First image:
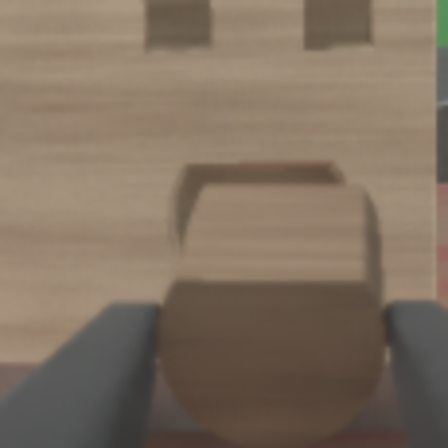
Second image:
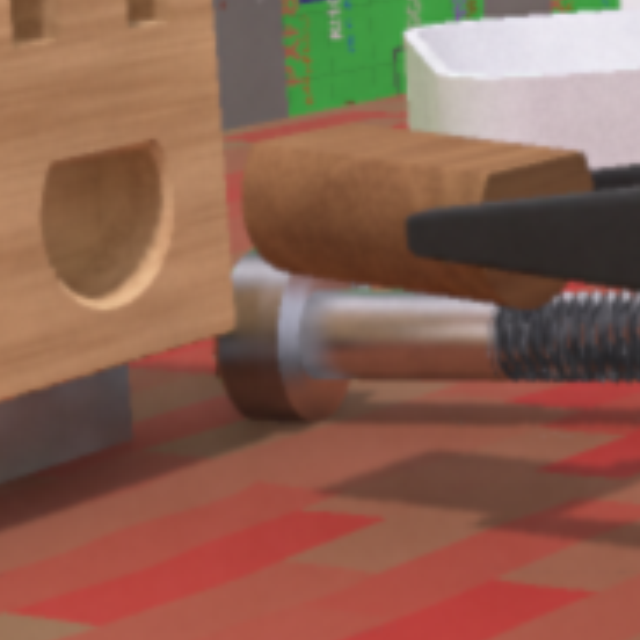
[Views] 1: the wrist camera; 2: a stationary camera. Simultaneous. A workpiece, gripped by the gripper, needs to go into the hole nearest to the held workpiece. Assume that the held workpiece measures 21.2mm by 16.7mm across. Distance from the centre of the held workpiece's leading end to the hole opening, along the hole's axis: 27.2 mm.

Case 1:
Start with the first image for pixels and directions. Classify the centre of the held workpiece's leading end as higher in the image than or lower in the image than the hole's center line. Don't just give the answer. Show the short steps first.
Tip at x=284, y=238, hole at x=260, y=219
Gap along the axis ≈ 27.2 mm
Pushed straight in, it lands at x=281, y=191
Its miss has a component of 27.6 px toward the top of the picture
Scale that way ≈ 7.78 px/mm
Offset = 27.6 / 7.78 = 3.5 mm
Answer: Higher
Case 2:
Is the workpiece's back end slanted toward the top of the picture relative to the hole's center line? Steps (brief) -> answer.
Tip at x=284, y=238
30 mm back along its center line: x=272, y=328
If it were straight, that would be at x=289, y=306
The difference has a component of 22.2 px toward the bottom of the picture
At about 10.27 px/mm, that's 22.2 / 10.27 = 2.2 mm
Its back end leans asin(2.2 / 30) = 4° that way, so its tip points toward the top of the picture
Answer: No
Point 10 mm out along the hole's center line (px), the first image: x=260, y=236
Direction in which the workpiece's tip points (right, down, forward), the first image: [0.13, -0.23, 0.96]
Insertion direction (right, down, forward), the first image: [0.08, -0.16, 0.98]
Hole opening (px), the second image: x=109, y=210
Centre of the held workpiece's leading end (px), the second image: x=303, y=183
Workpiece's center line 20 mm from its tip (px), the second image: x=438, y=202
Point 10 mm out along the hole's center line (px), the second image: x=174, y=212
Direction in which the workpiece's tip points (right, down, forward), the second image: [-0.86, -0.08, 0.50]
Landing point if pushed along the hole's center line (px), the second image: x=122, y=177
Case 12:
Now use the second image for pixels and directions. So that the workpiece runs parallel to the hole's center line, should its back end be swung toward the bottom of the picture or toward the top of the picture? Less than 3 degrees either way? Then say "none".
Up
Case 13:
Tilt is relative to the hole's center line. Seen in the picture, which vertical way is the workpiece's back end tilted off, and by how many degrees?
Down, 5°
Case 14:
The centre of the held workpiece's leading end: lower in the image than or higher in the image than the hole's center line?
Higher
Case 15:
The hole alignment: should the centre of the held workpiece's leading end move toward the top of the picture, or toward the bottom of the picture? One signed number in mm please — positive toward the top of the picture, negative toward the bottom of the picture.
-3.9
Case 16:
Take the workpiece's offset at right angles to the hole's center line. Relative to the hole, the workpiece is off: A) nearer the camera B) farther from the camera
B
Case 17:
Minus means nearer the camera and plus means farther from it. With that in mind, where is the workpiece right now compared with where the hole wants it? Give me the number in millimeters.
+2.0 mm
